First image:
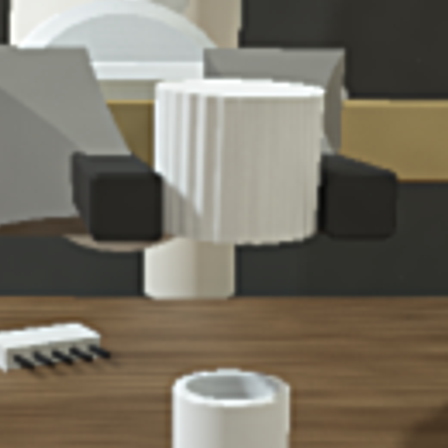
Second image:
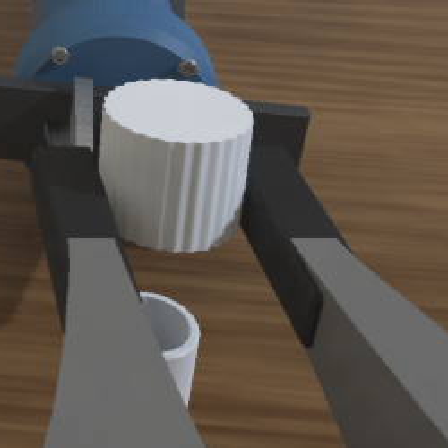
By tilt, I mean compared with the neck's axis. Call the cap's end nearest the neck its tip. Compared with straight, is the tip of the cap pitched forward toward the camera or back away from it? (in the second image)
The tip is pitched forward toward the camera.
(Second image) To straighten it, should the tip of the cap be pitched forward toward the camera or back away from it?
The tip should be pitched back away from the camera.
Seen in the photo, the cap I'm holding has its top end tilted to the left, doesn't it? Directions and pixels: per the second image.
Yes
